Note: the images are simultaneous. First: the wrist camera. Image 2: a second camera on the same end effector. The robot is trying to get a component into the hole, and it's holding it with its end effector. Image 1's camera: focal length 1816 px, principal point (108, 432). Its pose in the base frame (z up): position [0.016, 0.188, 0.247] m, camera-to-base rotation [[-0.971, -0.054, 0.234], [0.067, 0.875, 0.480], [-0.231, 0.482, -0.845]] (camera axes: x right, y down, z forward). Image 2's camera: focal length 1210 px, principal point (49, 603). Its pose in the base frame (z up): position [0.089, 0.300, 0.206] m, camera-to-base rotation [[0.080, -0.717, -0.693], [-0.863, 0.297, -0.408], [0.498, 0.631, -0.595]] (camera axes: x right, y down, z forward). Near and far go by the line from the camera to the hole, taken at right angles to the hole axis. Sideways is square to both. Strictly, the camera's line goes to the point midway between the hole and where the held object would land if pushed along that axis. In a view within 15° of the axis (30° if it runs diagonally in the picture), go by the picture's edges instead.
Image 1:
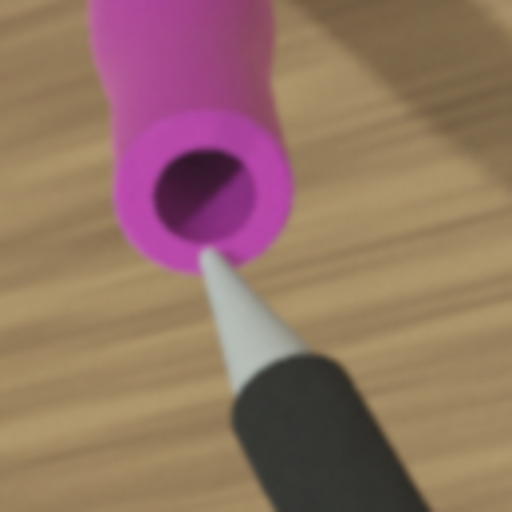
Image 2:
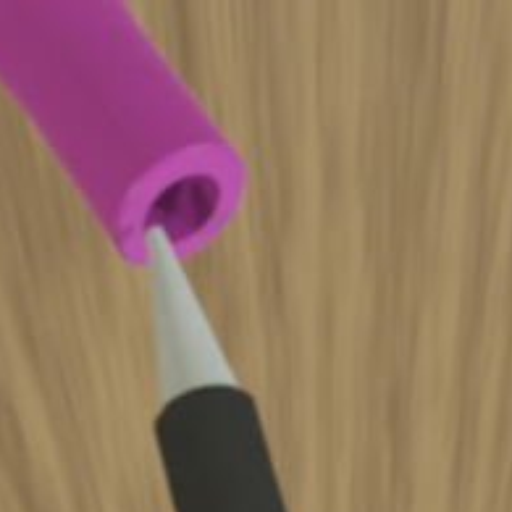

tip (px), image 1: (208, 256)
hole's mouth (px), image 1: (204, 196)
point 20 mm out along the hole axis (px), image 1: (222, 328)
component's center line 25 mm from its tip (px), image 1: (332, 478)
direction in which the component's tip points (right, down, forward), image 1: [-0.27, -0.62, 0.73]
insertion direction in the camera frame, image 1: [-0.01, -0.52, 0.85]
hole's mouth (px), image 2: (182, 210)
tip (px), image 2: (154, 231)
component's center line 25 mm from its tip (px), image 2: (226, 499)
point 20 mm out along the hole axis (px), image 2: (299, 374)
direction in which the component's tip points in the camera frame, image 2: [-0.21, -0.94, 0.27]
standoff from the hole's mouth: 2 mm
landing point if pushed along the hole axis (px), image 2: (144, 216)
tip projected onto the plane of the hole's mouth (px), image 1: (207, 245)

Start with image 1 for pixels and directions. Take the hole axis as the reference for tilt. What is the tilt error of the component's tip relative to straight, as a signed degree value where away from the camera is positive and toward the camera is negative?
-11°

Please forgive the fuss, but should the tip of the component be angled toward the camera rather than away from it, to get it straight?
No

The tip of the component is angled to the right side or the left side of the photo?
It is angled to the left side.

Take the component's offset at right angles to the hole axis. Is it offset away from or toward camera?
Away

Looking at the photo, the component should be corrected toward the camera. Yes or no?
Yes

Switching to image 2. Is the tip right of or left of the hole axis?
left

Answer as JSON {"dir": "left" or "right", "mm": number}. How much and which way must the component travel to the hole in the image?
{"dir": "right", "mm": 3}
